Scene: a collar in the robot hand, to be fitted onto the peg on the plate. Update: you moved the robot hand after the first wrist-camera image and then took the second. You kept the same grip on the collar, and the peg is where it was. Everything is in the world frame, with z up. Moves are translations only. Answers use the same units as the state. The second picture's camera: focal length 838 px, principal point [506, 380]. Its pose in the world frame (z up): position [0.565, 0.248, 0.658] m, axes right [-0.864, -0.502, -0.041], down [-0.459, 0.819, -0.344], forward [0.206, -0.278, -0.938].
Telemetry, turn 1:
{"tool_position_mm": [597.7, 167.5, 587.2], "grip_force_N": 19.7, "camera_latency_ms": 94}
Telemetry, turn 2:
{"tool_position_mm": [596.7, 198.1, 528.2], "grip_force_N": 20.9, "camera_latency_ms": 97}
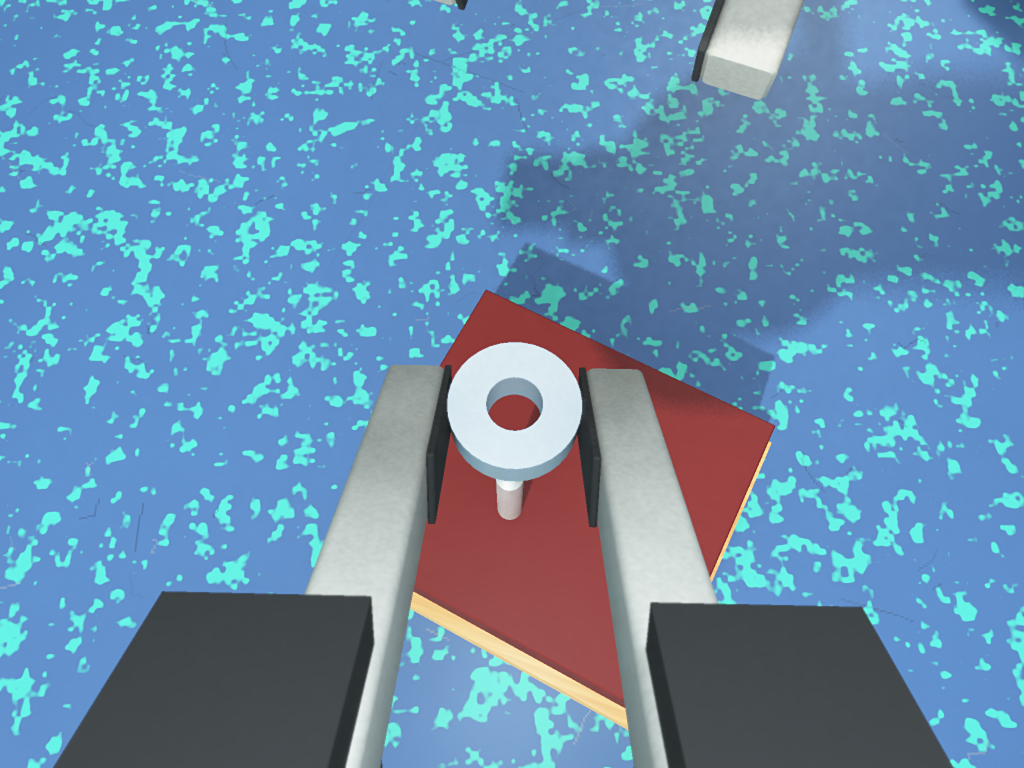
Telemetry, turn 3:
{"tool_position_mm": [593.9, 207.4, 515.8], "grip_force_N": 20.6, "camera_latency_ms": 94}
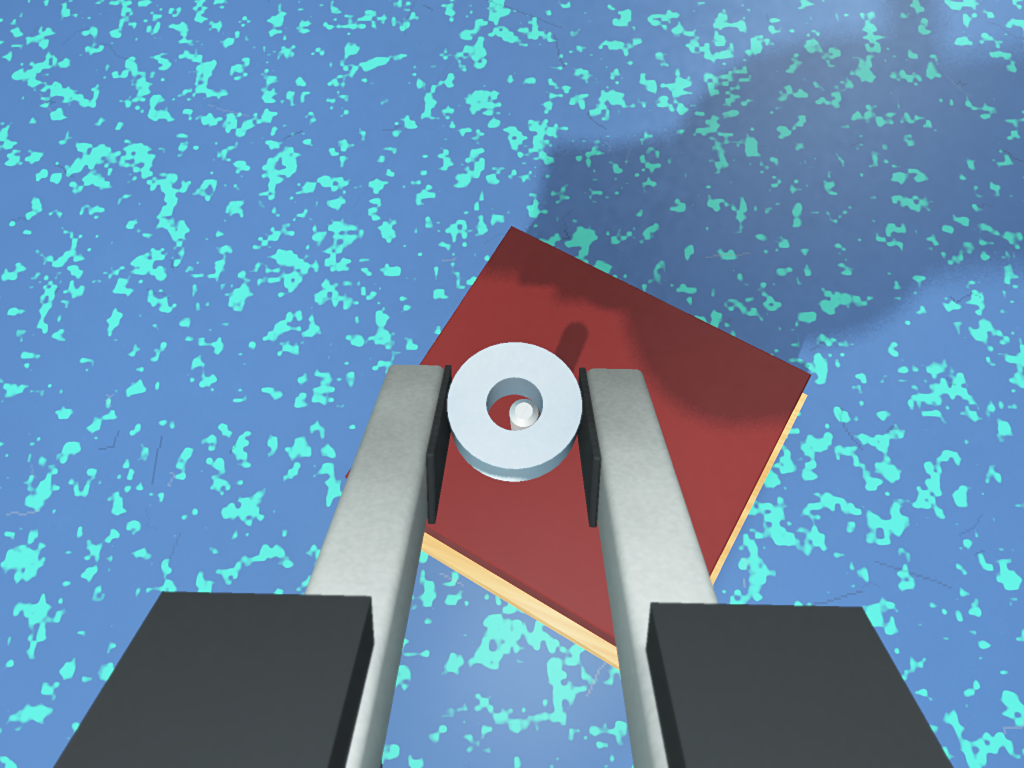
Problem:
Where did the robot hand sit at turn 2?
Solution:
[596.7, 198.1, 528.2]
